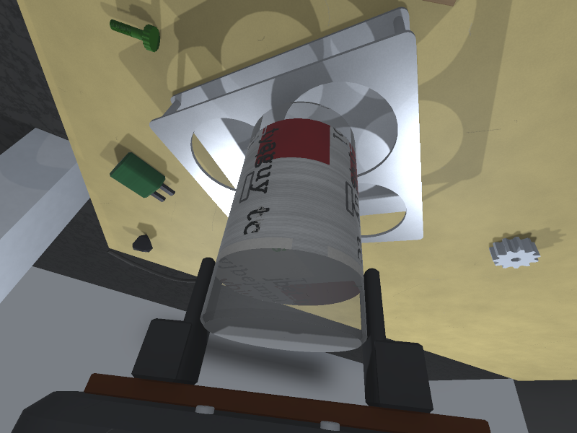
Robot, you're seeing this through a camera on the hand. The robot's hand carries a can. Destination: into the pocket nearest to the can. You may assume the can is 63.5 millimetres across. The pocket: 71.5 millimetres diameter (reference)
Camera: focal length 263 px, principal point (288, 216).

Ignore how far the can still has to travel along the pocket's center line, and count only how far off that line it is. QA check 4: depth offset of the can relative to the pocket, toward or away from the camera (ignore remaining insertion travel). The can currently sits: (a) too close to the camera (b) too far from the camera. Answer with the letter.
b
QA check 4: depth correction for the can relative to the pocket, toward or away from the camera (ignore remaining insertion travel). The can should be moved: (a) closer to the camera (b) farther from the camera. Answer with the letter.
a
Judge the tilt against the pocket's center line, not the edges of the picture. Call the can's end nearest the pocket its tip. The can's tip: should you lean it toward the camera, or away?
away
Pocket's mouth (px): (337, 138)
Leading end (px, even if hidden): (302, 146)
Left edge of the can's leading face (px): (255, 142)
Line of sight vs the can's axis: 41°
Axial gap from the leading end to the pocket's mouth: 10.9 mm
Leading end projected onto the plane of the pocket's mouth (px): (304, 136)
